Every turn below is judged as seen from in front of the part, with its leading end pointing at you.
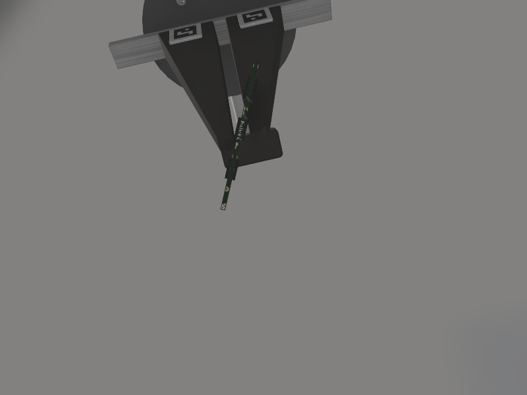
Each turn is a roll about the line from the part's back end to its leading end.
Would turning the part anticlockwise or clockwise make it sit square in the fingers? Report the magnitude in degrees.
26 degrees anticlockwise
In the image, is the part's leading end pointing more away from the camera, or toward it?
Toward
